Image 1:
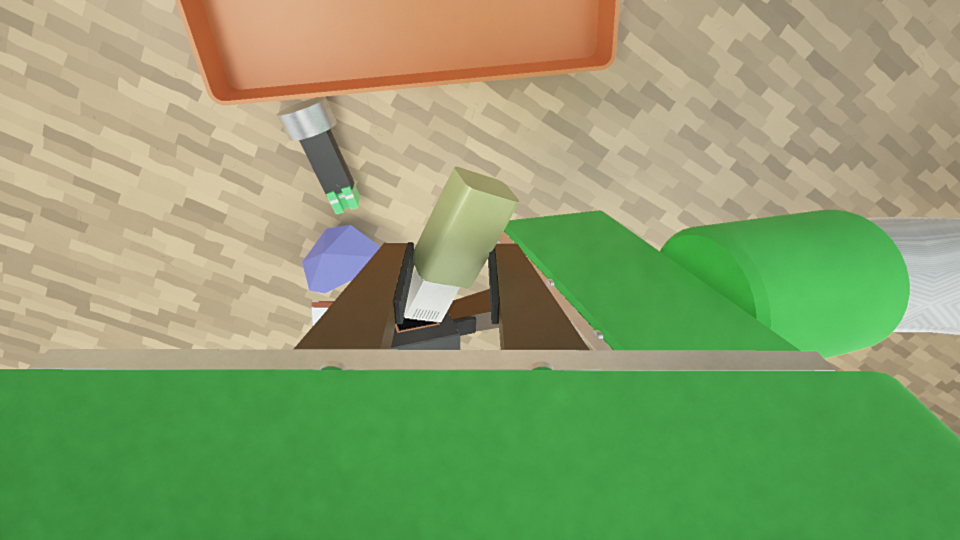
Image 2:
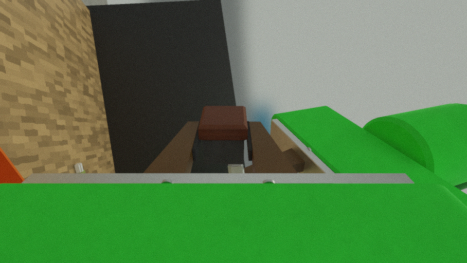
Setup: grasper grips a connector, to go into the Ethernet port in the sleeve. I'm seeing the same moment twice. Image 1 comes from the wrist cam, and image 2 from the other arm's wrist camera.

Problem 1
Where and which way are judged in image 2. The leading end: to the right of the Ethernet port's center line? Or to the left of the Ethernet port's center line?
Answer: Right
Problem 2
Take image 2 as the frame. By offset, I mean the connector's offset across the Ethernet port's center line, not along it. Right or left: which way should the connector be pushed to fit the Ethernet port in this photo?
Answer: It should be pushed to the left.
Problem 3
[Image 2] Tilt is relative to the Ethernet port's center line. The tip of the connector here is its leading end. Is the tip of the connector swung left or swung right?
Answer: It's swung left.
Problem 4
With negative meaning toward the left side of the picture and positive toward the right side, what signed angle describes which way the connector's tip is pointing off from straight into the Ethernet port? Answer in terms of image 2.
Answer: -7.3°
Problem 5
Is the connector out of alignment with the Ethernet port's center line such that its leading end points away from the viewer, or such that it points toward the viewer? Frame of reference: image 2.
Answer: Away
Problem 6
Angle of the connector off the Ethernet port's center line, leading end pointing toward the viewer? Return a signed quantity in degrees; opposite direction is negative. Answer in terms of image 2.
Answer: -24.3
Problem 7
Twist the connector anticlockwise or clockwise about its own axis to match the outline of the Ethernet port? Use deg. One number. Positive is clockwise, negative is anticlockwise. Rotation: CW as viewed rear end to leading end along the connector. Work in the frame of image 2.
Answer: 3.0
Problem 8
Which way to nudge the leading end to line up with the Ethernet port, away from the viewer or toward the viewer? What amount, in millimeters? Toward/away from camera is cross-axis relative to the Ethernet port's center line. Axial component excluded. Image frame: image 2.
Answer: 0.0 mm
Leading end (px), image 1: [419, 312]
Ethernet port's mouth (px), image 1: [415, 321]
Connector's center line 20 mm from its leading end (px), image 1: [448, 258]
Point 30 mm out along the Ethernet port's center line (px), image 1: [410, 233]
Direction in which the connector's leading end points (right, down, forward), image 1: [-0.44, 0.78, 0.44]
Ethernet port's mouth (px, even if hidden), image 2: [224, 153]
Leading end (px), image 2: [236, 163]
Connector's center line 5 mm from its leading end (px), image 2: [238, 171]
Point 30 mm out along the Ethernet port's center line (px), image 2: [225, 190]
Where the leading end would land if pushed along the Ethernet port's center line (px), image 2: [237, 152]
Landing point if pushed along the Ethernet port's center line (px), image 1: [421, 334]
